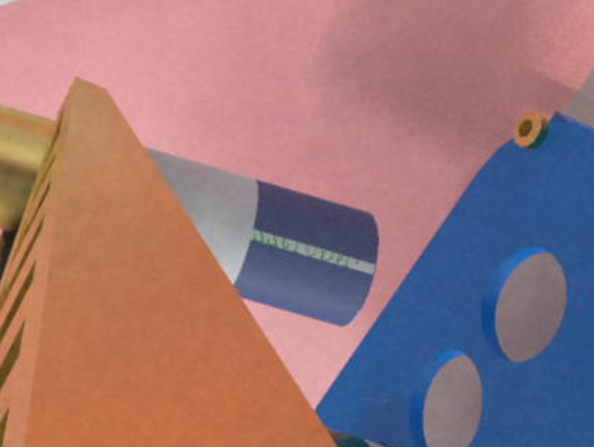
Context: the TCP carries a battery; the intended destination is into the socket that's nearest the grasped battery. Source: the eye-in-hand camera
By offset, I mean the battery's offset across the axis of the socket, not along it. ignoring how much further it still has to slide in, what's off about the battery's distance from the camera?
it's too far

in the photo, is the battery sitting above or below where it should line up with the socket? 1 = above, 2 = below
2

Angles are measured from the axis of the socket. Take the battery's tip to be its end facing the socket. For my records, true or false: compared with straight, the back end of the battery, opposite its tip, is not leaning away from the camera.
False

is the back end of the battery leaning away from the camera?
yes

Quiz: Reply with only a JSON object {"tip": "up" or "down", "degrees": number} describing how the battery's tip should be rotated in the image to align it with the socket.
{"tip": "down", "degrees": 4}

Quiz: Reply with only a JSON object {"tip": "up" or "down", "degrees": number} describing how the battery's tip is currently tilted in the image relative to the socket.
{"tip": "up", "degrees": 4}

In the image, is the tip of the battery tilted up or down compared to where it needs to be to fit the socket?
up
